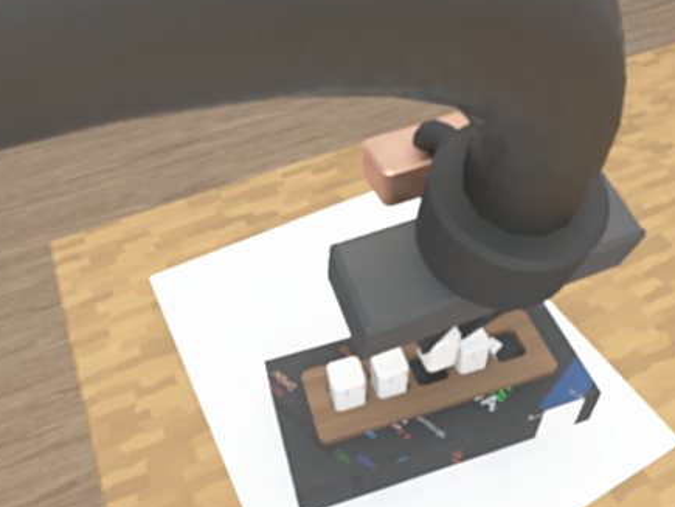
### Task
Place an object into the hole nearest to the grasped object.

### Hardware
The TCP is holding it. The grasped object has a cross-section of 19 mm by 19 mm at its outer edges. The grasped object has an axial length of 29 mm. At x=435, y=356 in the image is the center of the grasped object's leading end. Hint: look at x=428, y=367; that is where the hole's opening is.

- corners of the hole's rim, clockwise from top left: x=406, y=358, x=438, y=349, x=451, y=377, x=418, y=387
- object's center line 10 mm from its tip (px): x=437, y=347
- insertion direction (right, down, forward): [0.00, 0.72, 0.70]
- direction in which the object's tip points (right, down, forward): [-0.04, 0.71, 0.70]
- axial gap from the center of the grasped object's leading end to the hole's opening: 11 mm
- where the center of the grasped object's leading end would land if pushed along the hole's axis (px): x=434, y=366

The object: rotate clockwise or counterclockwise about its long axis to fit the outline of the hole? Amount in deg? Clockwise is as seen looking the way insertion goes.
clockwise, 5 degrees

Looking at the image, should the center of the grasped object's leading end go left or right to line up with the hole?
left

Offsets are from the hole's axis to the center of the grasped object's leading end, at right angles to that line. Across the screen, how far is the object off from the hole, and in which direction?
3 mm to the right
